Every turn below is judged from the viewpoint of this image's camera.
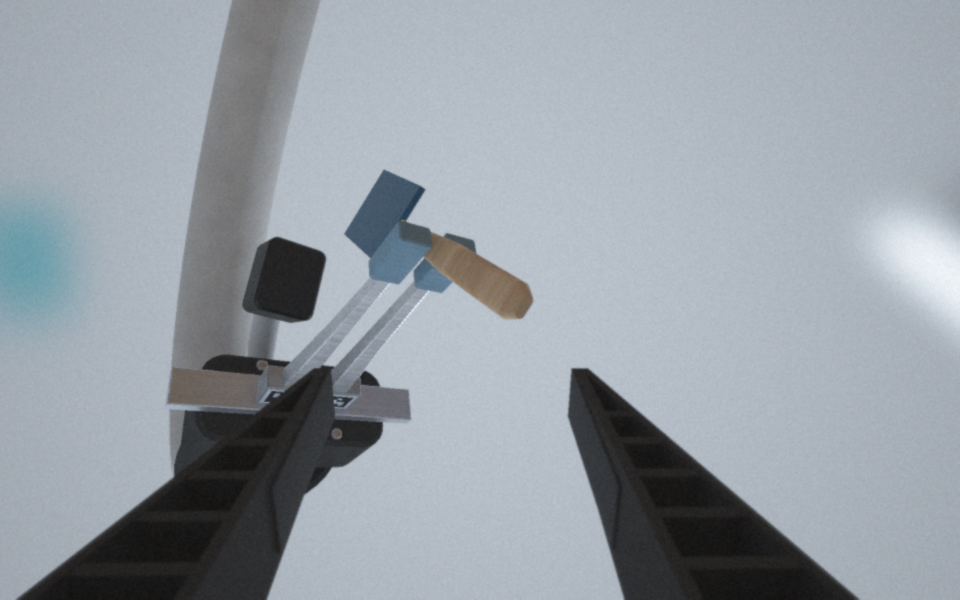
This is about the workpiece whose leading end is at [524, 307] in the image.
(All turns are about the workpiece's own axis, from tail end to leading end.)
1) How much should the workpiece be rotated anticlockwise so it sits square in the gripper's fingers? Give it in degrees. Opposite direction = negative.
16
